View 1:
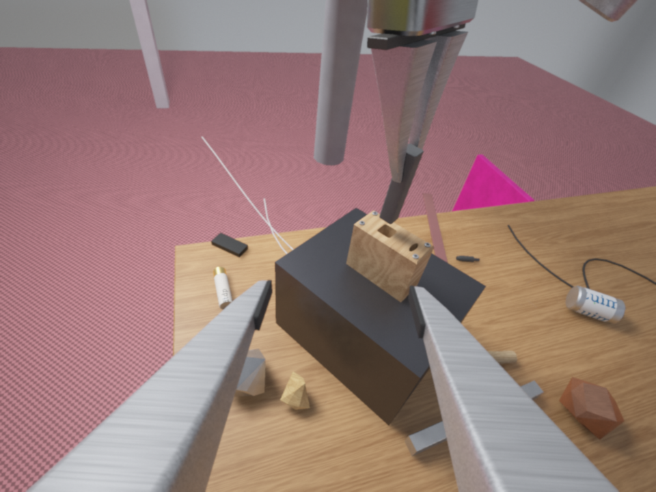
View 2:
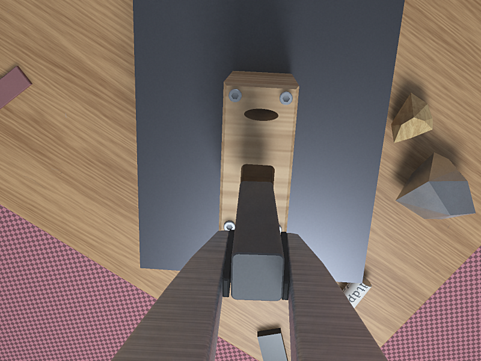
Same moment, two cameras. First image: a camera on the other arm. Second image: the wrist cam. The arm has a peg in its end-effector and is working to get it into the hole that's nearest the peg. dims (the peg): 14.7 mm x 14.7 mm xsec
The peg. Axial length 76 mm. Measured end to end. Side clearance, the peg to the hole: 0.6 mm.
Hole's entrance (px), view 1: (387, 230)
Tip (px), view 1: (388, 217)
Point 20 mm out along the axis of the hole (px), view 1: (391, 215)
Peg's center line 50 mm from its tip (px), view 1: (403, 176)
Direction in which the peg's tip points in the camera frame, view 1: [-0.13, 0.67, 0.73]
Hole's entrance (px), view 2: (257, 180)
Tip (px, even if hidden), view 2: (256, 197)
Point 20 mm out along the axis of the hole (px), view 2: (256, 195)
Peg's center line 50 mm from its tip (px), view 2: (256, 241)
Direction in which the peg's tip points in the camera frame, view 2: [0.03, -0.26, 0.97]
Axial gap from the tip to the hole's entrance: 15.4 mm
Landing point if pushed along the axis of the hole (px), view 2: (256, 185)
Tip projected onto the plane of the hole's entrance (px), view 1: (385, 229)

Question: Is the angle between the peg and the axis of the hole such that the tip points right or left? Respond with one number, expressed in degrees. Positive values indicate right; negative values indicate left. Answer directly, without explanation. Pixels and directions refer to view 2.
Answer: -1

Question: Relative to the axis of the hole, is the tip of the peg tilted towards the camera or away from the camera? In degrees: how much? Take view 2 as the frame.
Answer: Away, 3°

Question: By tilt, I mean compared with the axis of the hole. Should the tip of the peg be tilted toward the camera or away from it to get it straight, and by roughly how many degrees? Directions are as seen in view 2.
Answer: Toward the camera, 3°

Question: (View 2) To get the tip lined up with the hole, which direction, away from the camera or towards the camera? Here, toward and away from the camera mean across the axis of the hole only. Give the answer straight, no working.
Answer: Towards

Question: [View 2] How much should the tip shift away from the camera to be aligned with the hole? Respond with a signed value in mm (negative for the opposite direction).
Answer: -2.6

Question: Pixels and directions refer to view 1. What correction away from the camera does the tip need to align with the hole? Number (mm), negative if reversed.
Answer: -1.1

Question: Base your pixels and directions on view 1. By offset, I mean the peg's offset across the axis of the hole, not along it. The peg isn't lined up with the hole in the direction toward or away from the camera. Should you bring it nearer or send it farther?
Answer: Nearer
